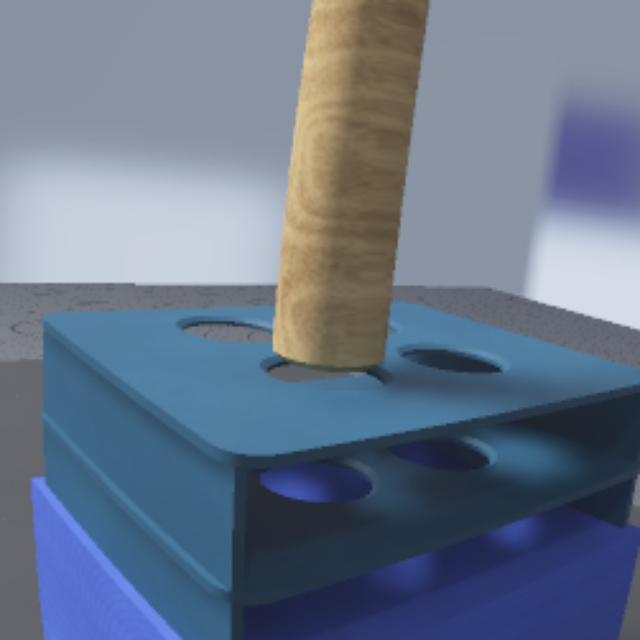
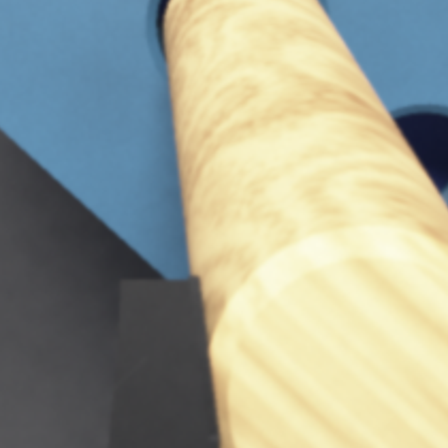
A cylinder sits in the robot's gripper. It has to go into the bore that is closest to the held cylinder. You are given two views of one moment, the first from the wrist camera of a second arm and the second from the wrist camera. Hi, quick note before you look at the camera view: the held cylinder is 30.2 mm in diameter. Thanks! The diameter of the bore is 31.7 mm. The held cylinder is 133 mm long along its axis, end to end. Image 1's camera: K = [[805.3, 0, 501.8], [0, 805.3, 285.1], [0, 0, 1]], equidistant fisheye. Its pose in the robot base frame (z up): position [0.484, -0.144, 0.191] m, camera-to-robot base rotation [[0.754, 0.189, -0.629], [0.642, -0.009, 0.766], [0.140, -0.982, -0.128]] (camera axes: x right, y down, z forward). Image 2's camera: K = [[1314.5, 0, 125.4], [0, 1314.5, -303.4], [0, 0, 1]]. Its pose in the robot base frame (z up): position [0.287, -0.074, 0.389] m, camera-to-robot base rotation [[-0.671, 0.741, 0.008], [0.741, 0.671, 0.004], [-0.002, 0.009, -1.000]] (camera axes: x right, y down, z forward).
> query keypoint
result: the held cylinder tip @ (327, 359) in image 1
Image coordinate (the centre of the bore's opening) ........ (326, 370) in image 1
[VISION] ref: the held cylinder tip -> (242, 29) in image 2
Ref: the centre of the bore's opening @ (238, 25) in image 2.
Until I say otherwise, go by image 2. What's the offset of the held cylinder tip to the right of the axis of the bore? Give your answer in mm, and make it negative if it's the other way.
0.6
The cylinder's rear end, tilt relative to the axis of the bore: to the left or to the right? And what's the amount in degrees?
0°
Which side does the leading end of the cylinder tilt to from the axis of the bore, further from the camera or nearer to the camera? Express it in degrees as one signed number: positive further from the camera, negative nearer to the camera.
0
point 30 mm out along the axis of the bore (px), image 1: (338, 258)
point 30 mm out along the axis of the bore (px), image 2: (252, 70)
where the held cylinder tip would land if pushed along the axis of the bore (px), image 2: (241, 25)
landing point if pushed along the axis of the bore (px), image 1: (326, 370)
